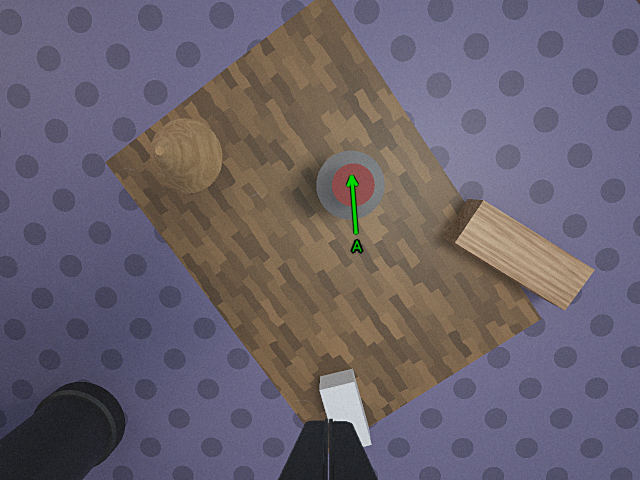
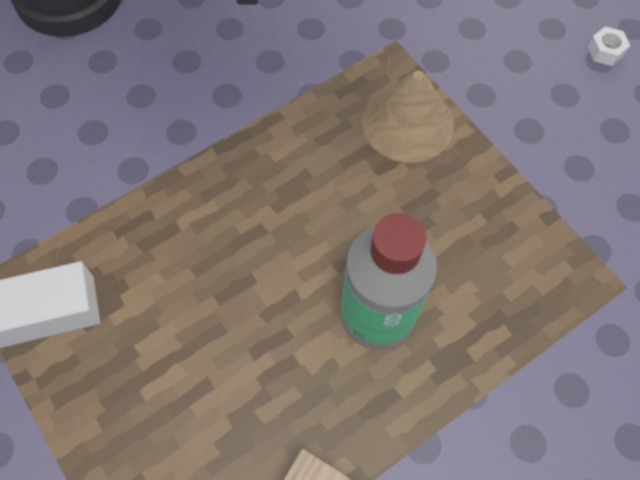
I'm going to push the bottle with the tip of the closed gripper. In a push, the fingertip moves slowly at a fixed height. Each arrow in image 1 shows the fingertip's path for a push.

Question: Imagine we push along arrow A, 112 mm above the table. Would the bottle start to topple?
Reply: Yes
